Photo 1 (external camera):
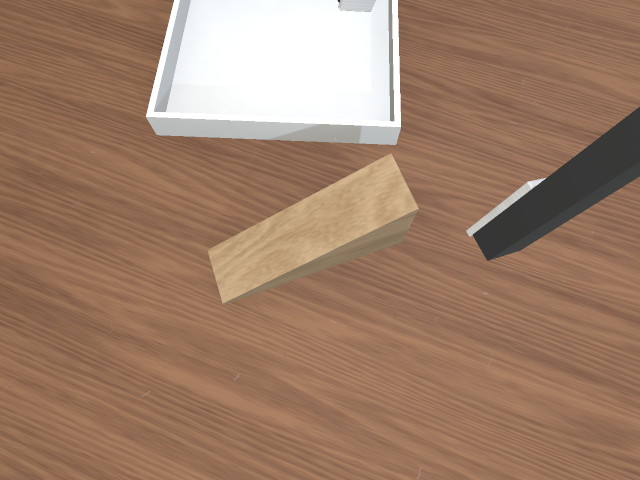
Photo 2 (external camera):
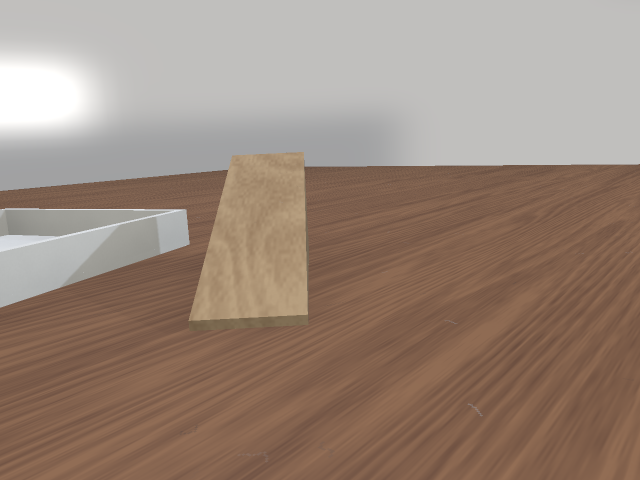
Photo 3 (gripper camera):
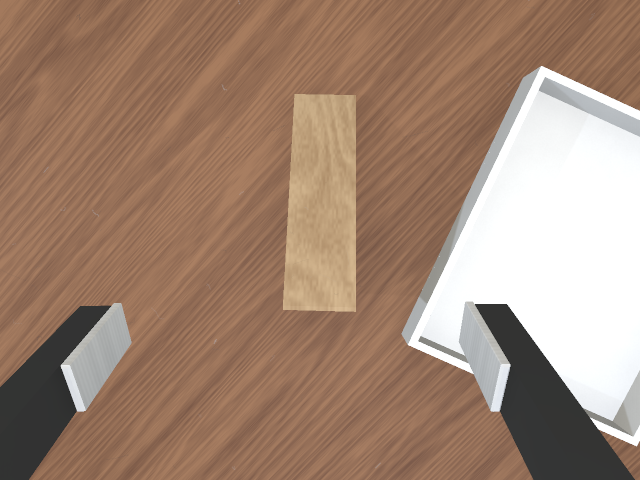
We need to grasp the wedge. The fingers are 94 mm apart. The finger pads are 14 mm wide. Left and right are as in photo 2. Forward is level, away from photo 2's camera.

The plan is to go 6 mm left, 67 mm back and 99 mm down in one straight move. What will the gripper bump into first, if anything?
Nothing
